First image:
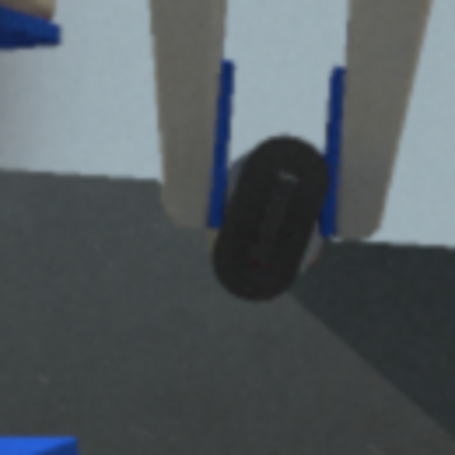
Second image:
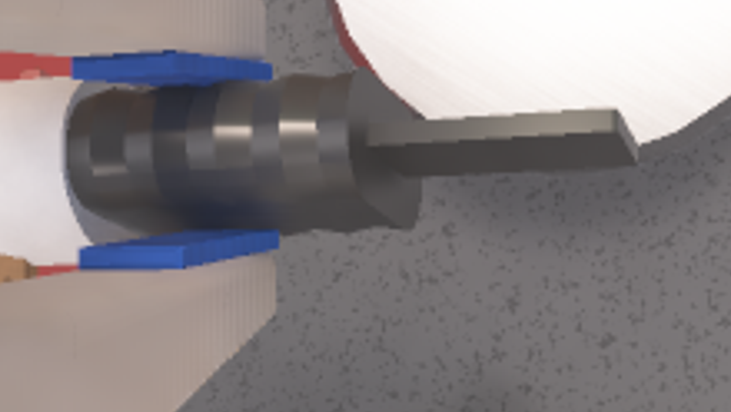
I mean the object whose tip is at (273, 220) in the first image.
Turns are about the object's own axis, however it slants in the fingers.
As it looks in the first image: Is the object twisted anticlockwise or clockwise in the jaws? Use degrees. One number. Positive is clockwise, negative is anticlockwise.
15
